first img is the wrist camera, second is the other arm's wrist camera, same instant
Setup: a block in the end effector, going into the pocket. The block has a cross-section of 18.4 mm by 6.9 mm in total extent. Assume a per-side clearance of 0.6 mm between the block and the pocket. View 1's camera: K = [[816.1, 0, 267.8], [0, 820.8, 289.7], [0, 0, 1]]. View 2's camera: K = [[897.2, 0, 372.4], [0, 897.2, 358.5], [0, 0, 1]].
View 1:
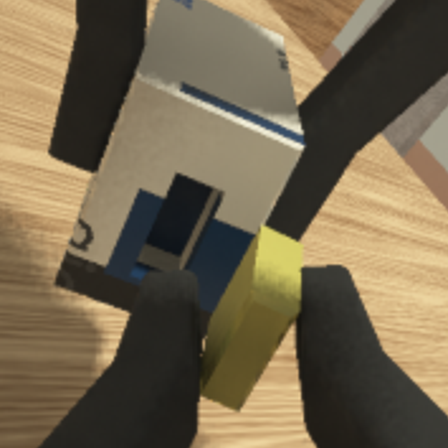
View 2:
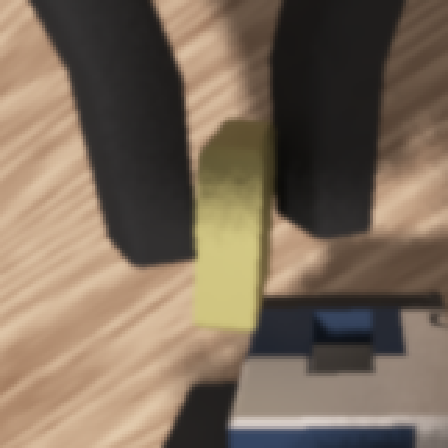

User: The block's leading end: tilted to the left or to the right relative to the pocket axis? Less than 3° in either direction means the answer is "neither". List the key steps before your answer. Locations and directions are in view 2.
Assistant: Leading end at (233, 304)
20 mm back along its center line: (240, 142)
If it were straight, that would be at (221, 141)
The difference has a component of 19.1 px to the right
At about 8.82 px/mm, that's 19.1 / 8.82 = 2.2 mm
Its tail end leans asin(2.2 / 20) = 6° that way, so its leading end points to the left
Answer: Left

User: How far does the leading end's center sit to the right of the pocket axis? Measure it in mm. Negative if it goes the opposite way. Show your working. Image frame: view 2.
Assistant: Leading end at (233, 304), pocket at (341, 339)
Gap along the axis ≈ 5.2 mm
Pushed straight in, it lands at (236, 342)
Its miss has a component of 104.5 px to the left
Scale that way ≈ 7.93 px/mm
Offset = 104.5 / 7.93 = 13.2 mm
Answer: -13.2

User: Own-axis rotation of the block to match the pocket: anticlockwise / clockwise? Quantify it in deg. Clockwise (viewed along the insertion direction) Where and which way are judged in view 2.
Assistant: Anticlockwise, 1°

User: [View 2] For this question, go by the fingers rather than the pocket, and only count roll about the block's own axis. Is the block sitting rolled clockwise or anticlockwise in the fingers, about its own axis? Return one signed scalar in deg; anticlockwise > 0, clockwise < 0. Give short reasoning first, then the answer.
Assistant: Across its leading end, its midline runs from (212, 302) to (255, 306)
Square in the fingers, that would run from (213, 306) to (253, 302)
So it's rolled about 27° clockwise
Answer: -27
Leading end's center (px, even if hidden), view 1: (255, 280)
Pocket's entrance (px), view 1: (176, 235)
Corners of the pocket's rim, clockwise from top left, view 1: (176, 171), (226, 192), (177, 292), (130, 275)
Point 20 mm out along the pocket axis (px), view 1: (168, 305)
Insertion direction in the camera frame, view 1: [-0.04, -0.53, 0.85]
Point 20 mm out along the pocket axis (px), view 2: (338, 184)
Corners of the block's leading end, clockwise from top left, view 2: (222, 279), (261, 283), (247, 332), (201, 328)
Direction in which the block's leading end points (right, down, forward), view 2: [-0.10, 0.90, 0.42]
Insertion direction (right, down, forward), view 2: [0.00, 0.91, 0.42]
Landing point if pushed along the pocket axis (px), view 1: (254, 263)
